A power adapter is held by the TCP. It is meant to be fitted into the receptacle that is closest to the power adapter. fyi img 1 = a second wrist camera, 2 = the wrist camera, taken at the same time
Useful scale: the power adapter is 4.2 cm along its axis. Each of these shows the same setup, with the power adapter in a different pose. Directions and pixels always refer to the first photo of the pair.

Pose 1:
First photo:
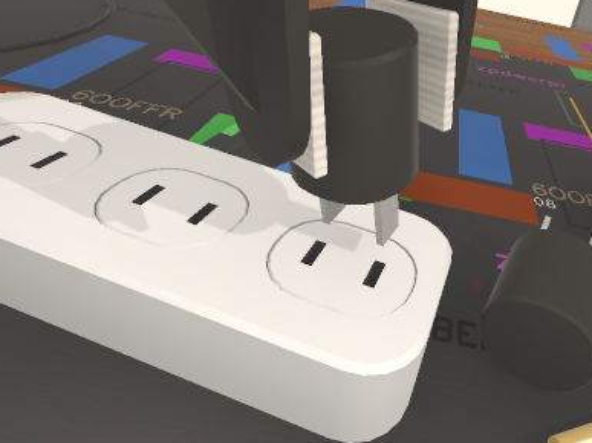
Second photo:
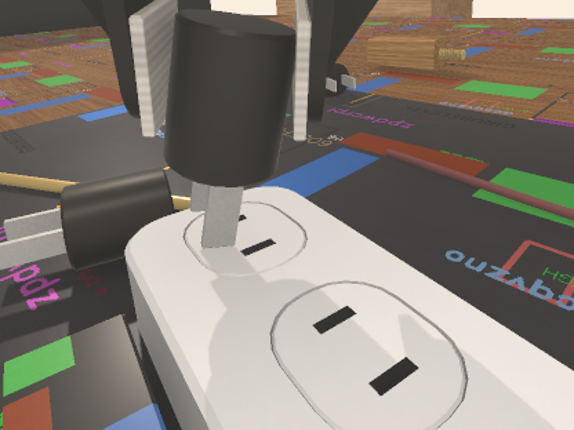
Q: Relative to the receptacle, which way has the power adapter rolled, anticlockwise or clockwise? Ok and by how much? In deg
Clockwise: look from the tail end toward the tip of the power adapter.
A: 11° clockwise
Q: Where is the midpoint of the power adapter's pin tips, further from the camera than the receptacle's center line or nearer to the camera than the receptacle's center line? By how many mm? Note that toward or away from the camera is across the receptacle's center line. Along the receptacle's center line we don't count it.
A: 7 mm further
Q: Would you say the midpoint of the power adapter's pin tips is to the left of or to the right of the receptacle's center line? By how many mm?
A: 2 mm right
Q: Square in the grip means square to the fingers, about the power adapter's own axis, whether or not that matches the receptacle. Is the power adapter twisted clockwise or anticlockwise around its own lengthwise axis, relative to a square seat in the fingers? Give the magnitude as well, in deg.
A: 21° anticlockwise
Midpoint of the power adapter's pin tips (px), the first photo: (360, 225)

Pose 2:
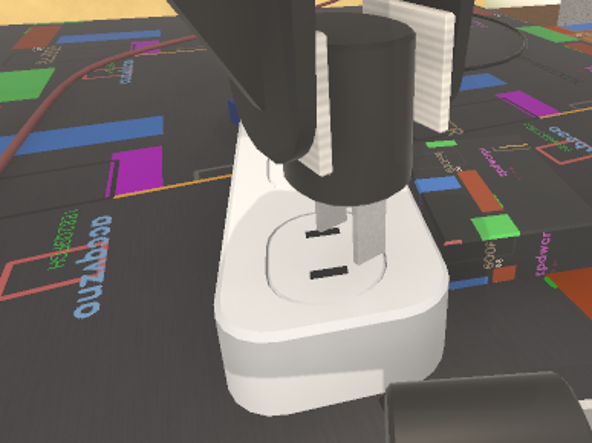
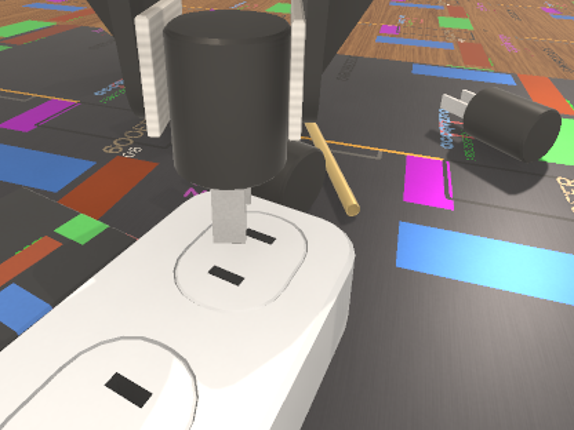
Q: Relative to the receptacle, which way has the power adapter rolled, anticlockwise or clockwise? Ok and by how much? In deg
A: 27° anticlockwise
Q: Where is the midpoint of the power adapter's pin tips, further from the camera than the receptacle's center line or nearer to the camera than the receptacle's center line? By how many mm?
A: 3 mm nearer
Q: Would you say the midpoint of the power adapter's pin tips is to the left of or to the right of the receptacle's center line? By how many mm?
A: 5 mm right
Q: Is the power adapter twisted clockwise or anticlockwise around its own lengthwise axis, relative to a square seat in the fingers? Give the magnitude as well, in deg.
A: 0°
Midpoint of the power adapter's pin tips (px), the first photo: (350, 241)
